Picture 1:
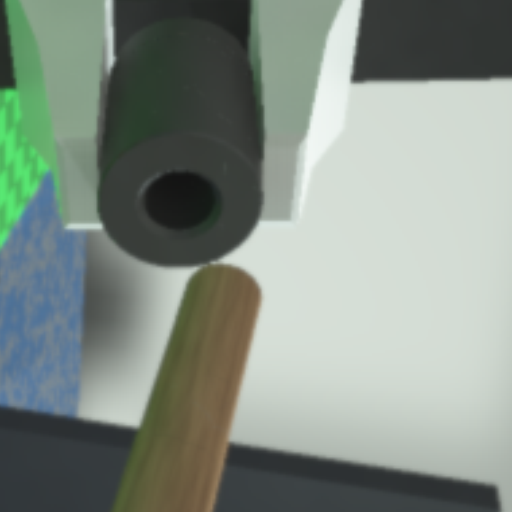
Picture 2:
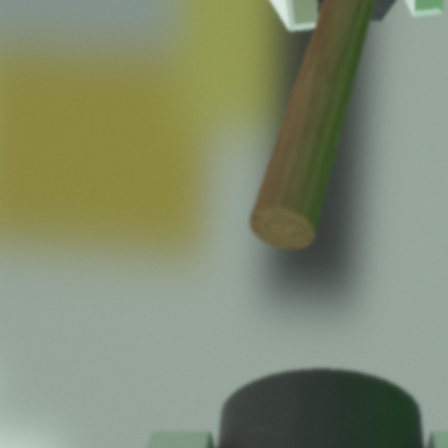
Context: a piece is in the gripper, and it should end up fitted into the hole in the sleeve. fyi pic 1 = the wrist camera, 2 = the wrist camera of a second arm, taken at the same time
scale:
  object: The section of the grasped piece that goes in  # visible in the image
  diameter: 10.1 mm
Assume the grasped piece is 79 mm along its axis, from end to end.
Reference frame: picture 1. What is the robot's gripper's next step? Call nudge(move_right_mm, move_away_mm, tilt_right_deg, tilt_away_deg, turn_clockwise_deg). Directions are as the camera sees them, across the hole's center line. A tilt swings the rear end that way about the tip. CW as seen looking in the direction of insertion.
nudge(-6.0, 5.4, 11, 4, 0)
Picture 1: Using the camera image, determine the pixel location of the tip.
(223, 294)
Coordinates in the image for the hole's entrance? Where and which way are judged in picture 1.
(179, 205)
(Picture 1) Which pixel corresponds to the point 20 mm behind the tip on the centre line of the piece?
(193, 398)
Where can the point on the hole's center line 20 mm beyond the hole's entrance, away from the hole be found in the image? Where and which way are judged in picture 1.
(178, 291)
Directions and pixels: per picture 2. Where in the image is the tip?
(281, 228)
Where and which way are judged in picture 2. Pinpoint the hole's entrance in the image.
(320, 416)
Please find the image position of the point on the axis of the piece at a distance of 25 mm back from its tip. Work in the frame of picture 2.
(315, 116)
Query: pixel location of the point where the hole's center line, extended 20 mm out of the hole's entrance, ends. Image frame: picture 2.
(320, 289)
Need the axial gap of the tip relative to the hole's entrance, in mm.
27.1 mm
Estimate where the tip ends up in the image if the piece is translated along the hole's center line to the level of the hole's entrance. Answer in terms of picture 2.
(272, 396)
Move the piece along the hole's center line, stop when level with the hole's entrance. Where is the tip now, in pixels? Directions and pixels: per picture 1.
(219, 174)
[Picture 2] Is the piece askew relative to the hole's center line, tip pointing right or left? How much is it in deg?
left, 11.2°
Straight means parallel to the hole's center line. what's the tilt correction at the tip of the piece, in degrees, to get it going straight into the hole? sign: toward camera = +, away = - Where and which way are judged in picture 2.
+3.6°
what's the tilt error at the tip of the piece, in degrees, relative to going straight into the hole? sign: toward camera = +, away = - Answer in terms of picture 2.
-3.6°
